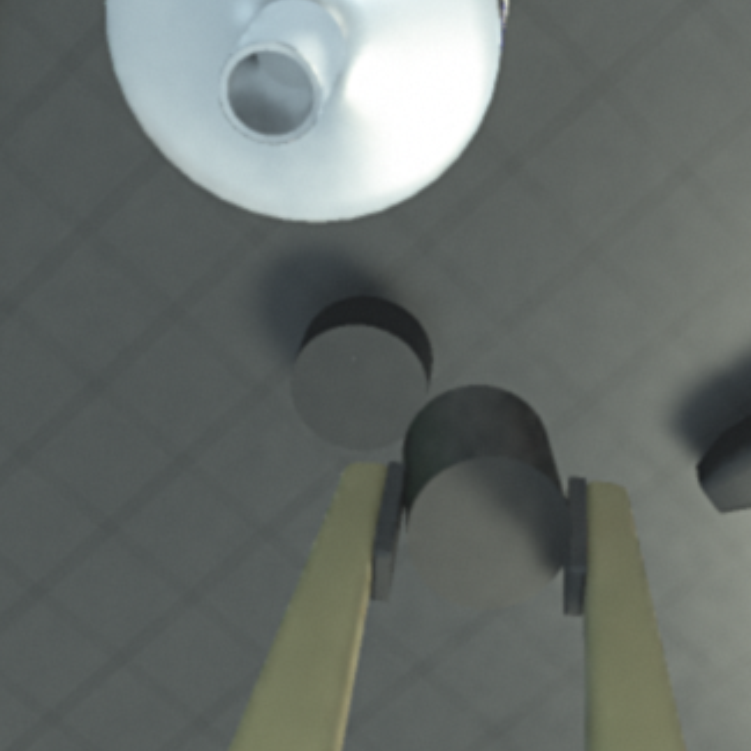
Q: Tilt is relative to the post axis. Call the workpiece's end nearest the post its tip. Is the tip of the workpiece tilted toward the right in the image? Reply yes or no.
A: no
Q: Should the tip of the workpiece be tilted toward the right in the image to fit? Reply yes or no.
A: yes
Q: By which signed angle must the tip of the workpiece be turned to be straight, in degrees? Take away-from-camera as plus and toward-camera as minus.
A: -7°
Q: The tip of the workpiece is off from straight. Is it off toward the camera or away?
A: away
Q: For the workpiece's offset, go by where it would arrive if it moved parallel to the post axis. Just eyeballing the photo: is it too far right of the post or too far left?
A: It's too far right.
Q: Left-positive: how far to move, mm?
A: 29.9 mm
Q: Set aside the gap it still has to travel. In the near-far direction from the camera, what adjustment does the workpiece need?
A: Move it nearer the camera.
